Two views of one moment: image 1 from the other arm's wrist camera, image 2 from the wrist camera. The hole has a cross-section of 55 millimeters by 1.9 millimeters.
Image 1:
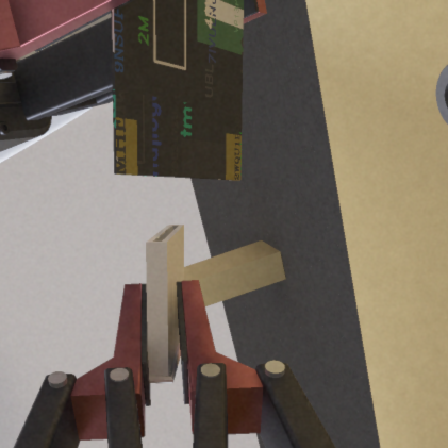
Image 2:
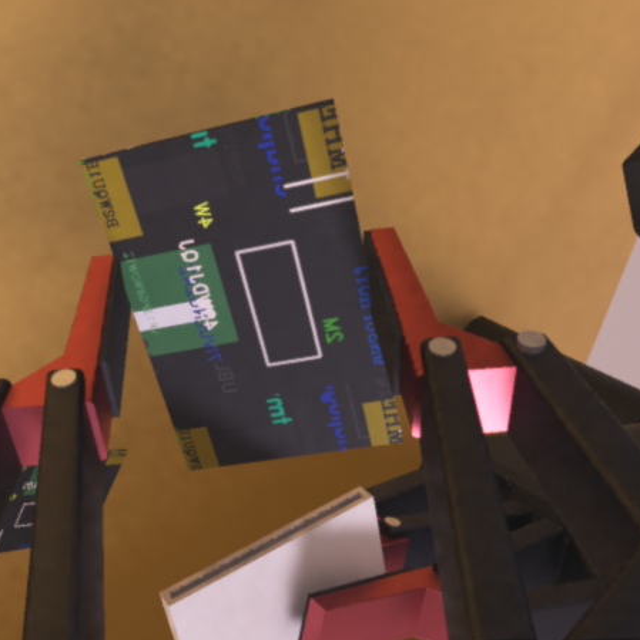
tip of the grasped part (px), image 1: (184, 177)
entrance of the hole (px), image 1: (167, 232)
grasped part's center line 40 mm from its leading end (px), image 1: (184, 20)
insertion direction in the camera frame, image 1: [0.03, 0.97, 0.22]
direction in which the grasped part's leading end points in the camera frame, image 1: [0.02, 0.99, 0.17]
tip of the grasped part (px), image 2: (292, 456)
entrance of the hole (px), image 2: (269, 543)
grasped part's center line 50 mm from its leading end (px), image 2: (244, 282)
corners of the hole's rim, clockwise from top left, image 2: (170, 592), (357, 493), (362, 497), (173, 597)
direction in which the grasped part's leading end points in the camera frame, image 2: [0.28, 0.86, 0.43]
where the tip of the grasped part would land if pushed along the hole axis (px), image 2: (303, 505)
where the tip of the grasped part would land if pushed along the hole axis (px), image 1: (184, 236)

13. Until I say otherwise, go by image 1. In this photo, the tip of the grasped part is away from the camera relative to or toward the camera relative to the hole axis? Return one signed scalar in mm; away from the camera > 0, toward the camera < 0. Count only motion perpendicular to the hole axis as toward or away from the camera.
-14.3

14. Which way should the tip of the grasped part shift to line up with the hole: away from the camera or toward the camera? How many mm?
away, 14.3 mm

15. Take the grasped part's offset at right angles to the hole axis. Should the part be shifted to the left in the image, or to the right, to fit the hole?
It should be shifted to the left.

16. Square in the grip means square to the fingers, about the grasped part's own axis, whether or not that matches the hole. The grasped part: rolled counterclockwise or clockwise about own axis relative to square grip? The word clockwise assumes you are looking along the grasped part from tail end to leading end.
clockwise

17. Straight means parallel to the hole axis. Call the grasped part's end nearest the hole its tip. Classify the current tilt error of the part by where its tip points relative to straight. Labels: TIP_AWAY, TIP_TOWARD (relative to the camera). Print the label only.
TIP_TOWARD

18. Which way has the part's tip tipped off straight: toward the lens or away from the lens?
Toward the lens, by 3°.

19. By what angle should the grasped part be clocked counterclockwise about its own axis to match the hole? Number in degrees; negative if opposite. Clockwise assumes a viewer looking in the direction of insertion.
34
